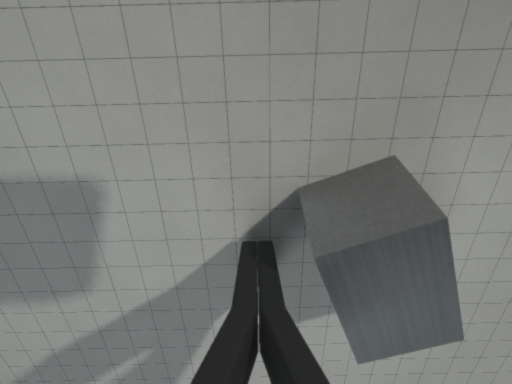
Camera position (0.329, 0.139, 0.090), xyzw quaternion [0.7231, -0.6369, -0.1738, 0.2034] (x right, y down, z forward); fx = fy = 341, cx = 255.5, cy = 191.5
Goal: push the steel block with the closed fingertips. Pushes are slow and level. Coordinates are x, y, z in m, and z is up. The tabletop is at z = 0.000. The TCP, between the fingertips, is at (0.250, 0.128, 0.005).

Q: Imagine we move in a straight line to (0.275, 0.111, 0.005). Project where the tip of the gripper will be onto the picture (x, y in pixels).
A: (325, 209)

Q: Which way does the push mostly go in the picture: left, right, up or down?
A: right

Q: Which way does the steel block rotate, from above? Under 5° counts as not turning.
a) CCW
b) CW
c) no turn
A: b
